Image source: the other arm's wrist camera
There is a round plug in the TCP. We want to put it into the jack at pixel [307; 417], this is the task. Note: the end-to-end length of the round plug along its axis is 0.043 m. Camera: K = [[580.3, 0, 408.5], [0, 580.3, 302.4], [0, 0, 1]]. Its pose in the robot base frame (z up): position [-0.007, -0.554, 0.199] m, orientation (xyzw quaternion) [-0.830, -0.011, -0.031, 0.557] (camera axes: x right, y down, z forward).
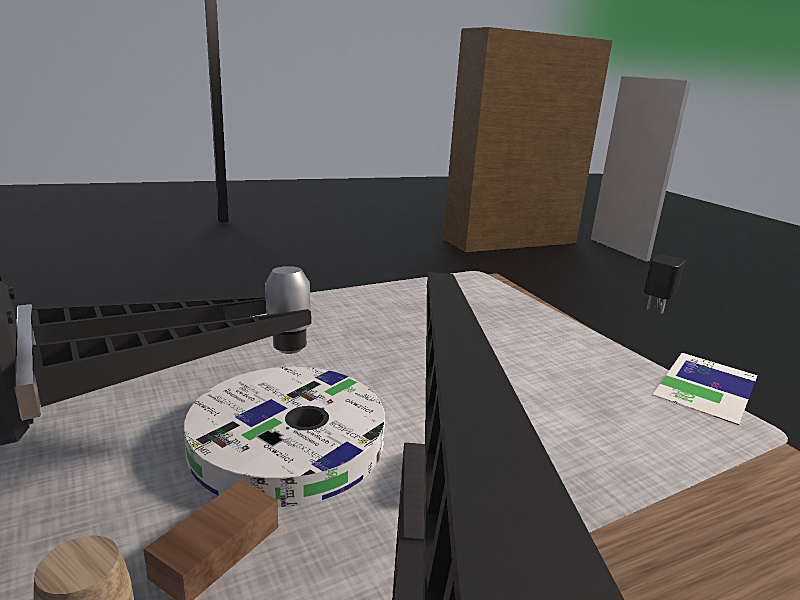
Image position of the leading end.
(290, 349)
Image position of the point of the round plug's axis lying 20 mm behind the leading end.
(288, 313)
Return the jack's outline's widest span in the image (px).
33
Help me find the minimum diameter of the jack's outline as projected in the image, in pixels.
18
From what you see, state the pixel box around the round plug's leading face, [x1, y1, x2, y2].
[278, 345, 301, 353]
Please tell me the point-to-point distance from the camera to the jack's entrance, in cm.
32.9 cm
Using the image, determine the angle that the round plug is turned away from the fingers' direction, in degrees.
90
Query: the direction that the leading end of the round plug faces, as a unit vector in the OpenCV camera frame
[-0.02, 0.95, 0.31]
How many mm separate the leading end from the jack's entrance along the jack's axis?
40.2 mm
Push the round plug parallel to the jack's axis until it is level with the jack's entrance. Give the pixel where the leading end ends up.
(291, 414)
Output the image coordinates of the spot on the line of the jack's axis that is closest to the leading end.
(306, 352)
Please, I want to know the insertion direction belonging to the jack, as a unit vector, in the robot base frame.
[0.00, 0.00, -1.00]
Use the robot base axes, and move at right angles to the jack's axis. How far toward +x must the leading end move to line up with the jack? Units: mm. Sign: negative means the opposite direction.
9.1
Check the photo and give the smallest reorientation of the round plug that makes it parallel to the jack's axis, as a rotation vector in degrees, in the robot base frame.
[4, 2, 0]
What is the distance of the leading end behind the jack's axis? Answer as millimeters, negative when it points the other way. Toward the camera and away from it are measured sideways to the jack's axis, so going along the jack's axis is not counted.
3.9
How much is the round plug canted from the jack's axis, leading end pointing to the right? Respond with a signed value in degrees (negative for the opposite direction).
2
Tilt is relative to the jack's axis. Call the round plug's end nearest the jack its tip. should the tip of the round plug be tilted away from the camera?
yes
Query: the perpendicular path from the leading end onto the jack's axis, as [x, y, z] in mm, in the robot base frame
[9.1, -2.5, 0.0]
